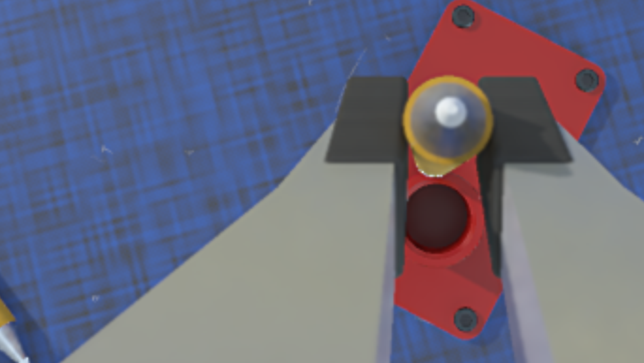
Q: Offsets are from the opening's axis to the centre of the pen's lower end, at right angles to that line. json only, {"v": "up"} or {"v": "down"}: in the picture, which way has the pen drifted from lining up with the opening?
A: {"v": "up"}
